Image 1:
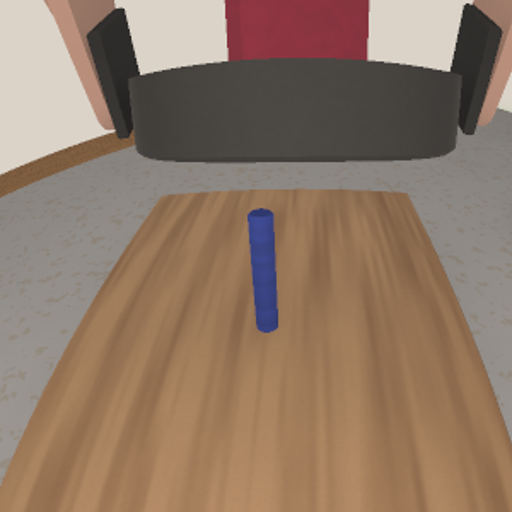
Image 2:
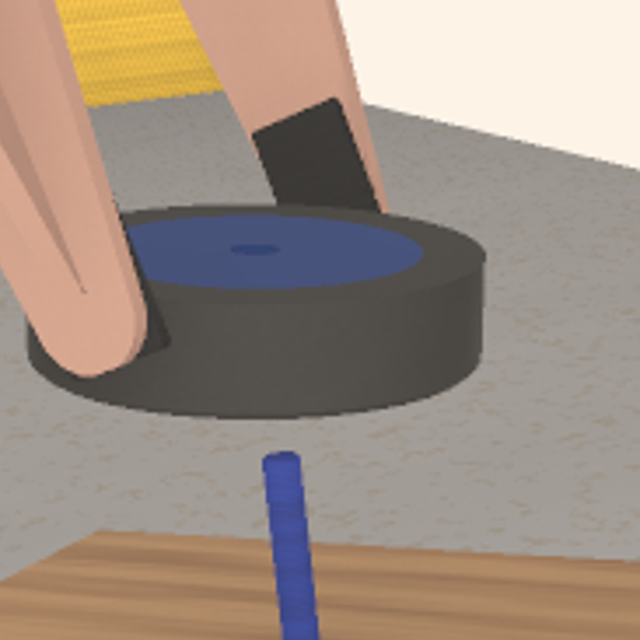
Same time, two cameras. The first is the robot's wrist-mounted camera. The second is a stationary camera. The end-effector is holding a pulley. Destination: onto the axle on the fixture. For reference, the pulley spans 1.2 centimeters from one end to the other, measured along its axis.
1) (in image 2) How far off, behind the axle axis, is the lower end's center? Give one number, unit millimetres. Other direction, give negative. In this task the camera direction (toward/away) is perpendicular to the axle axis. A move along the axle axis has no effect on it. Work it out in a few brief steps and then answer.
Image 2: lower end at (255,356), axle at (280,455)
Image 1: lower end at (295,136), axle at (260,212)
Let g be the gap along the axis, d the offset away from image 2's camera, and s the offset to the right in image 2
s ≈ -1.6 mm
In image 2 it looks 11.4 mm out along the axis: 0.97 g + 0.24 d = 11.4
In image 1 it looks 6.5 mm across the axis (right is positive): -0.91 d - 0.42 s = 6.5
Solving: g = 13.3 mm, d = -6.4 mm
Final answer: -6.4
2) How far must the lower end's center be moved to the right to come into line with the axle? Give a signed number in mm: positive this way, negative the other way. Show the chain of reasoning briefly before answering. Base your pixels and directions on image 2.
Lower end at (255,356), axle at (280,455)
Gap along the axis ≈ 13.4 mm
Pushed straight on, it lands at (268,470)
Its miss has a component of 13.4 px to the left
Scale that way ≈ 8.5 px/mm
Offset = 13.4 / 8.5 = 1.6 mm
Final answer: 1.6
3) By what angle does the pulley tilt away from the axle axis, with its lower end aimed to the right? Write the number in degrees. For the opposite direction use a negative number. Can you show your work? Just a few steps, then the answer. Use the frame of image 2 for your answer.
Lower end at (255,356)
10 mm back along its center line: (255,269)
If it were straight, that would be at (245,268)
The difference has a component of 9.4 px to the right
At about 8.91 px/mm, that's 9.4 / 8.91 = 1.1 mm
Its upper end leans asin(1.1 / 10) = 6° that way, so its lower end points to the left
Final answer: -6
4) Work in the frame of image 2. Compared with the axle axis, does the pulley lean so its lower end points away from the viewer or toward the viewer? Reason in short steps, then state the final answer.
If it were straight, the pulley would be seen about 79° from end-on
It's seen about 75° from end-on
Its upper end leans 79 - 75 = 4° toward the viewer, so its lower end points away from the viewer
Final answer: Away
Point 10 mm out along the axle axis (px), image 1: (257,159)
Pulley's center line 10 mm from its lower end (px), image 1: (295,79)
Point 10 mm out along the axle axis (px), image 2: (271,372)
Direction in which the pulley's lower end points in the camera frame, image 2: [-0.02, 0.91, 0.41]
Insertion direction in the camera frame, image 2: [0.09, 0.93, 0.36]
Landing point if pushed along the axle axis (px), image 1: (296,207)
